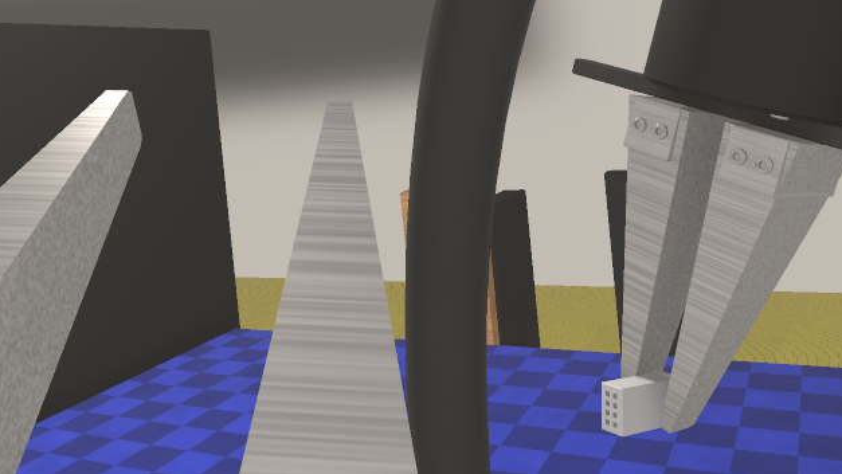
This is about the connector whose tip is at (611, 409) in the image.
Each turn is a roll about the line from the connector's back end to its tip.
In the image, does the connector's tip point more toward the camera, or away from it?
toward
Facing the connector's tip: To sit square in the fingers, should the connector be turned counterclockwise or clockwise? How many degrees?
clockwise, 17°
